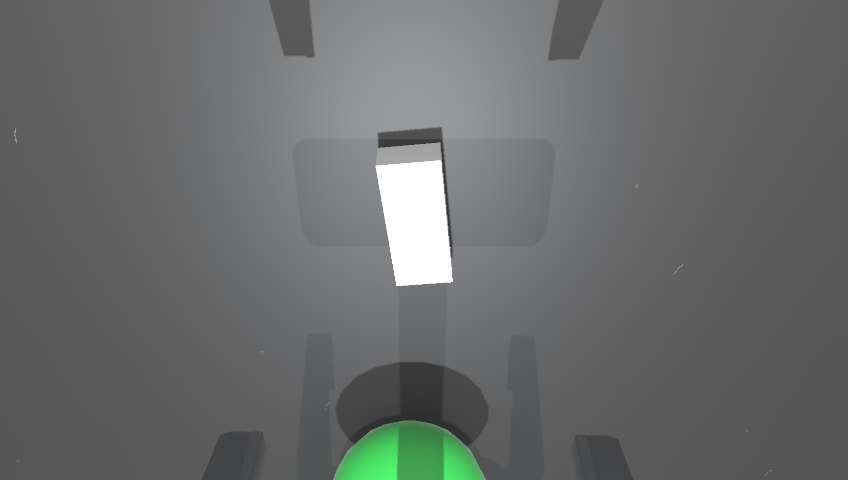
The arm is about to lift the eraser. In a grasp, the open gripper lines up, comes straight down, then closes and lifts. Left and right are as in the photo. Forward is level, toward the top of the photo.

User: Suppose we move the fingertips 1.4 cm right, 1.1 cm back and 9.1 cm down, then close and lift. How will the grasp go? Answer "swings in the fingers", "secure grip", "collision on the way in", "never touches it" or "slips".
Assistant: secure grip

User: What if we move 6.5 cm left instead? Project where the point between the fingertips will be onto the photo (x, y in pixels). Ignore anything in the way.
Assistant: [120, 441]

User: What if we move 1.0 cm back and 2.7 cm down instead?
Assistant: [420, 370]

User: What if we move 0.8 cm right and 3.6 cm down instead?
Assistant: [449, 321]
